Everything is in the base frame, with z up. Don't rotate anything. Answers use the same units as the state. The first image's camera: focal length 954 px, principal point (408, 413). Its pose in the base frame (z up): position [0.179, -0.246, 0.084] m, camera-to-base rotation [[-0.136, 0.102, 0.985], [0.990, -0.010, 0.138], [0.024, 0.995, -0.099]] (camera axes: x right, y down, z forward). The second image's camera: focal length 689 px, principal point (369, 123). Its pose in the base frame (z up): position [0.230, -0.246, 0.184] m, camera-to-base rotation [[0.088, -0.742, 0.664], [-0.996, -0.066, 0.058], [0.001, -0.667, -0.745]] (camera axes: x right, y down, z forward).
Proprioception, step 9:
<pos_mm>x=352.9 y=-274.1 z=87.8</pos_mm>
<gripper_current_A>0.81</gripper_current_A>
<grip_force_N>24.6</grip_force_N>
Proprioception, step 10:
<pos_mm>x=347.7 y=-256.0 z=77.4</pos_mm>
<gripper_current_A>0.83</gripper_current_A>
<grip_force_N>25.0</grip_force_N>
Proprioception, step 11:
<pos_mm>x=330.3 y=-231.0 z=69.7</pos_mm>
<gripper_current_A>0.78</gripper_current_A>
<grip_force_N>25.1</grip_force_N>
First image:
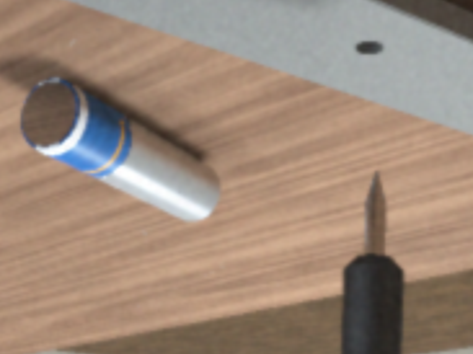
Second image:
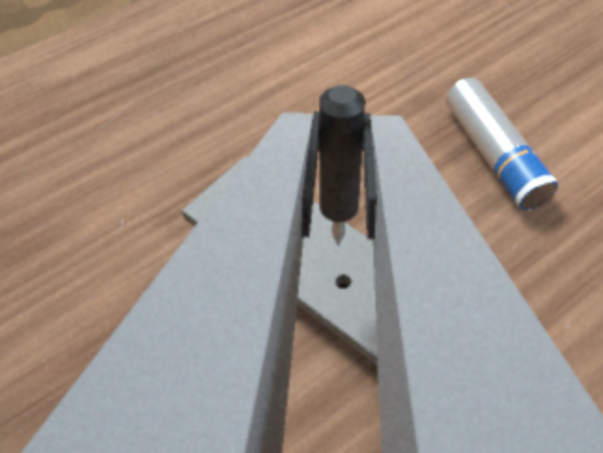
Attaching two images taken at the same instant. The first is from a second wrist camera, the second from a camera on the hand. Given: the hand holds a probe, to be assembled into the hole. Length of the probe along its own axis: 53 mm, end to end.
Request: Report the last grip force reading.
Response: 25.1 N

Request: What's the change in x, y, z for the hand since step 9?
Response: x=-22.6 y=43.1 z=-18.1

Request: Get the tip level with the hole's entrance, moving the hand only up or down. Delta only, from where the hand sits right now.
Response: x=0.0 y=0.0 z=-20.8

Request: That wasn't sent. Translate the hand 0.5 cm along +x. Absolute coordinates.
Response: x=335.3 y=-231.0 z=69.7
